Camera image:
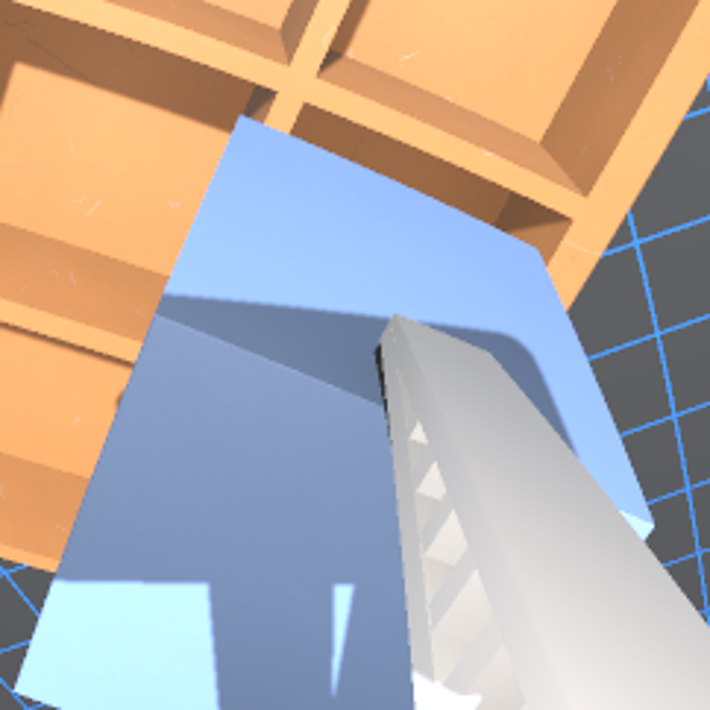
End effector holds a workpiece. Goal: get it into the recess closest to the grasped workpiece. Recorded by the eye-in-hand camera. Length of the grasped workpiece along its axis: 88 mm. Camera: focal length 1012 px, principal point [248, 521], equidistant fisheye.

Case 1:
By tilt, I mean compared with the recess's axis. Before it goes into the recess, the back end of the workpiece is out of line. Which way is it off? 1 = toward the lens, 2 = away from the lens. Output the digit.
1
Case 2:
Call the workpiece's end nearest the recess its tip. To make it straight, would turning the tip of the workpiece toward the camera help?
Yes
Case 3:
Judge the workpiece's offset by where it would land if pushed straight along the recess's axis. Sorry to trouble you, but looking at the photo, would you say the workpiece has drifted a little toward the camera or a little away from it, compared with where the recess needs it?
toward
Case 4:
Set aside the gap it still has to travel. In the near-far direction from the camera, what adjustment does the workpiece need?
Move it farther from the camera.
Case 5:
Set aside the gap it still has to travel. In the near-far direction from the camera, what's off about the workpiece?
It's too near the camera.
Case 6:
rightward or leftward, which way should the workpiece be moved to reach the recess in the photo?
rightward
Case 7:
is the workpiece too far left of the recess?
yes
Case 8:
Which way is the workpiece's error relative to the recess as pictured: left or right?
Left
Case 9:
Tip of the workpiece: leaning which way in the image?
Right
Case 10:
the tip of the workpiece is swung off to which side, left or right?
right
